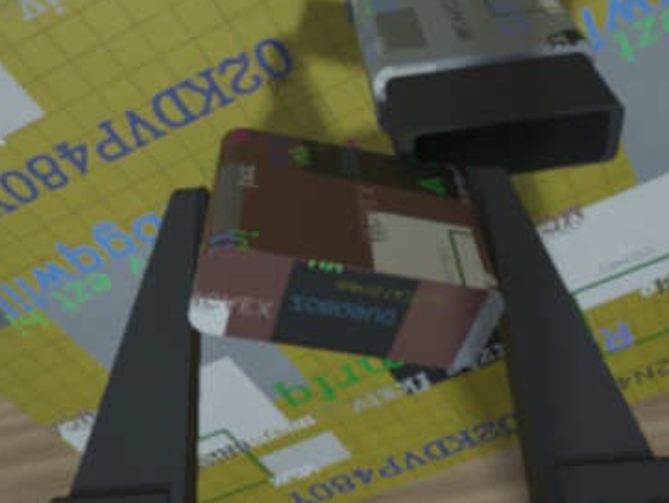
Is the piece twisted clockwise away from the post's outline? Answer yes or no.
Yes
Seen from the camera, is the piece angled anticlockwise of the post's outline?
No
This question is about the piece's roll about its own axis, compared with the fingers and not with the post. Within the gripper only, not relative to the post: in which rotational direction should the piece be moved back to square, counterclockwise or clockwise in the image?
Counterclockwise
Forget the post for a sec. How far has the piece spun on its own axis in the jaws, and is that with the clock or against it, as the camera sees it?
18.1 degrees with the clock
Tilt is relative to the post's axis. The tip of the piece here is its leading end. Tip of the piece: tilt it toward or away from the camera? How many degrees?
Toward, 5.1°
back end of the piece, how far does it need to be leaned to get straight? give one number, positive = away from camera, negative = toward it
+5.1°
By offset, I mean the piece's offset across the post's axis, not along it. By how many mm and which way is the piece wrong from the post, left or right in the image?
33.1 mm left
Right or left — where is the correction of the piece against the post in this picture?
Right
